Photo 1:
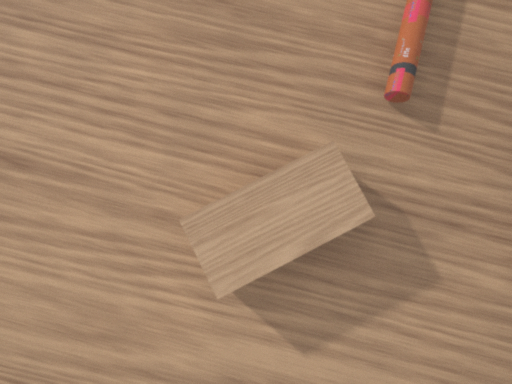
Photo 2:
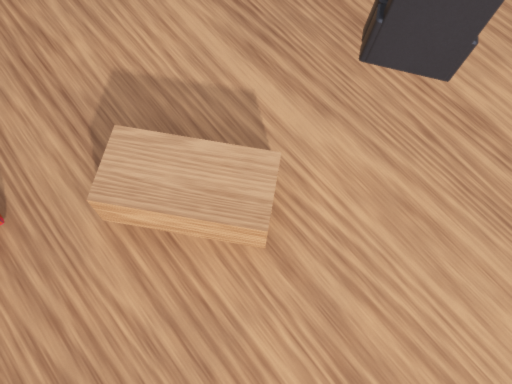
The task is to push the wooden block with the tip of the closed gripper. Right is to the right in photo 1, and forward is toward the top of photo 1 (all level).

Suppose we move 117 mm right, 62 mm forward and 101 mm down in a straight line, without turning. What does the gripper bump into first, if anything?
Nothing
